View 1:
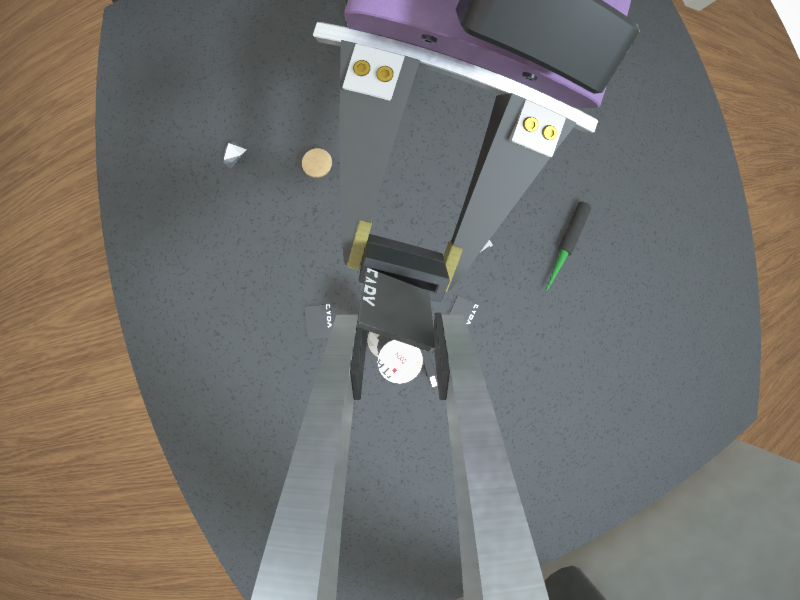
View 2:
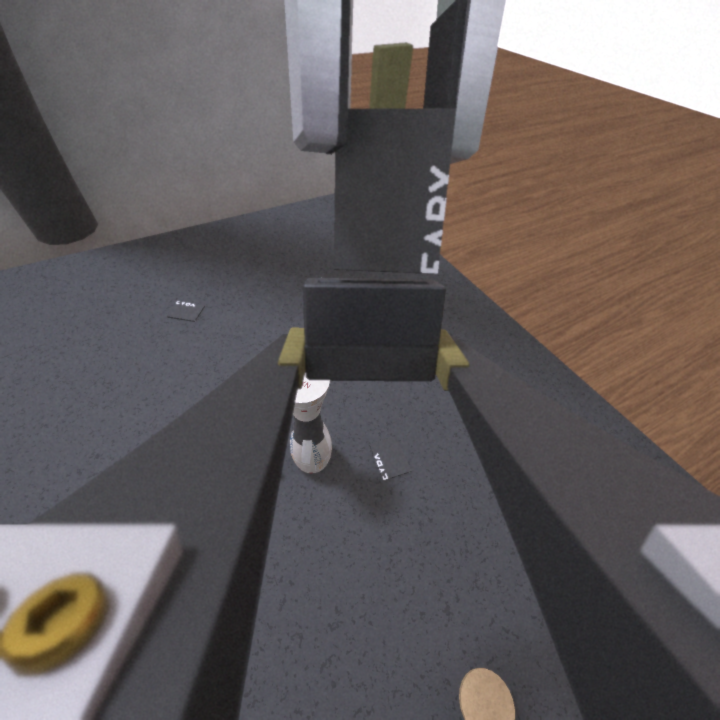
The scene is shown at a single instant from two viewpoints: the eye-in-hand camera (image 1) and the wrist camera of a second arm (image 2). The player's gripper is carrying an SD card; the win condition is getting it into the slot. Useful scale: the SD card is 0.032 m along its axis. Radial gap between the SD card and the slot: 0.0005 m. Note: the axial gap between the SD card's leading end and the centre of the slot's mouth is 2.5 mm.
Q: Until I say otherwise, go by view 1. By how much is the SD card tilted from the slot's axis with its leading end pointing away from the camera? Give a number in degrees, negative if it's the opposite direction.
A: -1

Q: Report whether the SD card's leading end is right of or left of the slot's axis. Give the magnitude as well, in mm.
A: Left, 2 mm

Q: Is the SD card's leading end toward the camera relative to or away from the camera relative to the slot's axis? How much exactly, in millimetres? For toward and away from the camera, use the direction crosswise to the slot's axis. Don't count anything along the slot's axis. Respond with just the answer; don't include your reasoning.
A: Toward, 1 mm

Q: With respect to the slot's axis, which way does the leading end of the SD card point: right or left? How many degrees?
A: Right, 1°

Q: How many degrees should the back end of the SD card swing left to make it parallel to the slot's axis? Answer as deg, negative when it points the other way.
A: -1

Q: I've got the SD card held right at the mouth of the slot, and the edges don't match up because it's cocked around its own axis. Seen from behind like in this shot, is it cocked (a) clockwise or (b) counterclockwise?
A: a

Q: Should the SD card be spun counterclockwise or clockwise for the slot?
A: Counterclockwise

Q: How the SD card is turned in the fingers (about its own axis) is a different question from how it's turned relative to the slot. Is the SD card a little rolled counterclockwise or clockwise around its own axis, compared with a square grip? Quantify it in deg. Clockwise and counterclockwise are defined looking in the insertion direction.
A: Clockwise, 24°
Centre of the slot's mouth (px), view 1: (404, 281)
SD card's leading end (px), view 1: (397, 282)
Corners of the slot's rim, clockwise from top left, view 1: (372, 269), (437, 285), (435, 292), (370, 276)
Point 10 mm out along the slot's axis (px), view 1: (405, 295)
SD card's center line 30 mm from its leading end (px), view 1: (397, 334)
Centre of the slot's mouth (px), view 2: (373, 282)
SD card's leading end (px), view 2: (384, 271)
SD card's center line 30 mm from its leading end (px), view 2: (394, 121)
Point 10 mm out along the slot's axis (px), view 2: (375, 237)
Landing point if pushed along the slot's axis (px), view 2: (384, 282)
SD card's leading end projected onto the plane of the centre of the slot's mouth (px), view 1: (397, 278)
